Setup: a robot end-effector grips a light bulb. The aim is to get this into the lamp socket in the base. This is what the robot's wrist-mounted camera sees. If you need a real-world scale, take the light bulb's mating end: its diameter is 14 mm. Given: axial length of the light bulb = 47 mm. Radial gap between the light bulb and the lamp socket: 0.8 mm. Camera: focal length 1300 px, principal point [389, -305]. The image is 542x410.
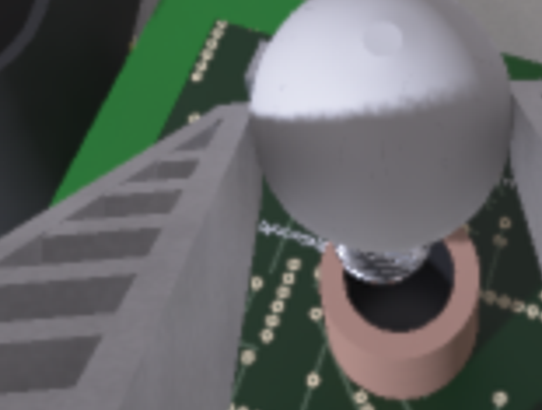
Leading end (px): [382, 232]
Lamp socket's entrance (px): [399, 274]
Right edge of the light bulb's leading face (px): [432, 229]
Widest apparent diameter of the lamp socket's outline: 114 px
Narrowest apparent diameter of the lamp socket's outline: 112 px
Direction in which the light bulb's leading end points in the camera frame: [0.00, 0.73, 0.68]
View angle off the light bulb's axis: 24°
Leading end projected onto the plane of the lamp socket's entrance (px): [384, 263]
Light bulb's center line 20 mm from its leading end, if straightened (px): [376, 161]

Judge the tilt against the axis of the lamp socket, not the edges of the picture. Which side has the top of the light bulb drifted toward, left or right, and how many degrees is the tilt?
Right, 2°

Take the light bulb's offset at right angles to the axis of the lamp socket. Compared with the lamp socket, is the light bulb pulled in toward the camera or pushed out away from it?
Pushed out

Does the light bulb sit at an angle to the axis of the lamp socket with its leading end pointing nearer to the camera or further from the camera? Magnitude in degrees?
0°

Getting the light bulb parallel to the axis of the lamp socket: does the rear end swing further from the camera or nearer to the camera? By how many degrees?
0°
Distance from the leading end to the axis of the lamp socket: 2.5 mm
